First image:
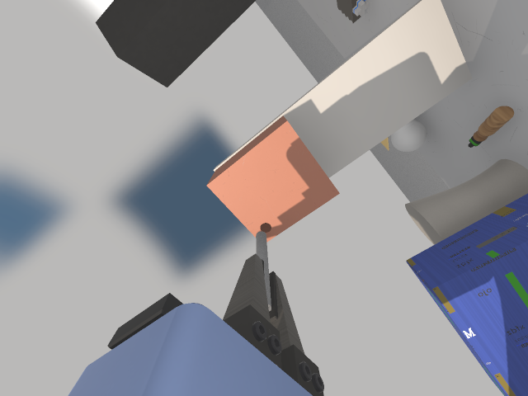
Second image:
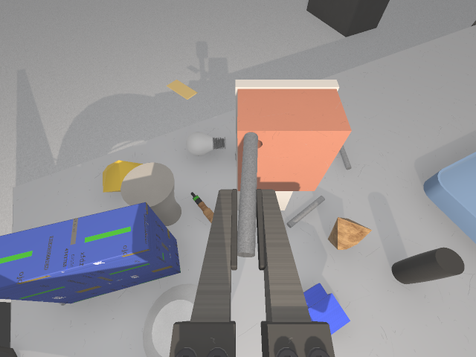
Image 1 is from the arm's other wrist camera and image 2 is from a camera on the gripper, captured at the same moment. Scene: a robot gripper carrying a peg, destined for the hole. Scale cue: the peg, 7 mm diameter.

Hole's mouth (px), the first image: (265, 227)
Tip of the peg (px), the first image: (261, 235)
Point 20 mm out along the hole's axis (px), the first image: (266, 245)
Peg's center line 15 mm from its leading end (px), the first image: (261, 249)
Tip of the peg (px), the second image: (251, 137)
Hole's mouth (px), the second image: (255, 144)
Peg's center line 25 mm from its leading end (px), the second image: (249, 179)
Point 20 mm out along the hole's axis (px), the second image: (257, 176)
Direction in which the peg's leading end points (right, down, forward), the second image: [0.07, -0.84, 0.53]
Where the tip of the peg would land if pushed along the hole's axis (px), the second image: (250, 136)
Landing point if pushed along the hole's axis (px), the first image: (261, 235)
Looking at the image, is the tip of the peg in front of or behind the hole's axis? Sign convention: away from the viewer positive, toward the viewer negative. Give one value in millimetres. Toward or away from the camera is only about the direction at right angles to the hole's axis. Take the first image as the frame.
5.8
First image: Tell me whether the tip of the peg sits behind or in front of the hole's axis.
Behind
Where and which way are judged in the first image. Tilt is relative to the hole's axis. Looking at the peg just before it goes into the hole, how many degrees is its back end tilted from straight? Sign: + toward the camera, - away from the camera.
-4°
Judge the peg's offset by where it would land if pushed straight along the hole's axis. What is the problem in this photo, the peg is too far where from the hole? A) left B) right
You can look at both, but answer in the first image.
A
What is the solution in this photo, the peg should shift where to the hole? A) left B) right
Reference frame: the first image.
B
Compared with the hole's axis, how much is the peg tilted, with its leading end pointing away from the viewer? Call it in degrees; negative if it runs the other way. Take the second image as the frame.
1
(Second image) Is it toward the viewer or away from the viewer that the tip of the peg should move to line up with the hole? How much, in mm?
6.2 mm away
